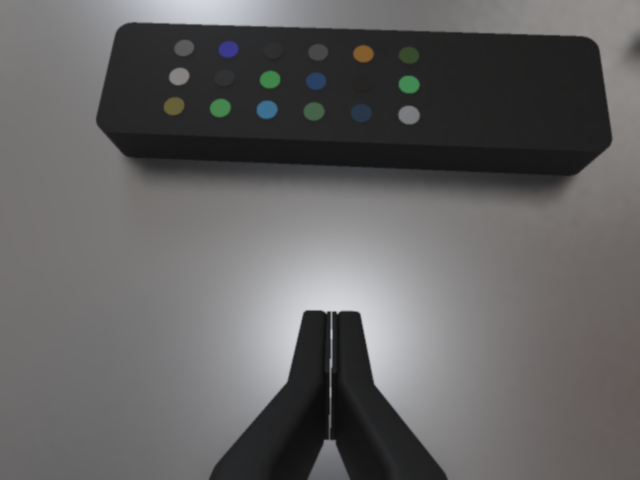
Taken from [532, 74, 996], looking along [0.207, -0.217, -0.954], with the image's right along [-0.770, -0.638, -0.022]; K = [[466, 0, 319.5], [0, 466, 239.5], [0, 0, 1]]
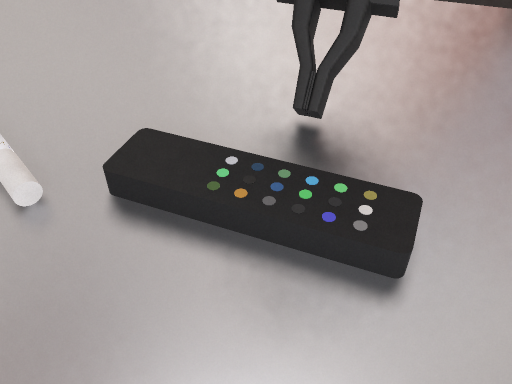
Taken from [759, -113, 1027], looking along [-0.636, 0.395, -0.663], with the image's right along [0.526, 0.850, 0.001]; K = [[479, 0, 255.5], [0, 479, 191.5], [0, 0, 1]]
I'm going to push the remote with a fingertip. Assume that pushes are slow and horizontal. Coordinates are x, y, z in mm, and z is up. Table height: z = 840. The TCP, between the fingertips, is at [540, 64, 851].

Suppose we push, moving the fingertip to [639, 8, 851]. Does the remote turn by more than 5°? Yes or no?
Yes
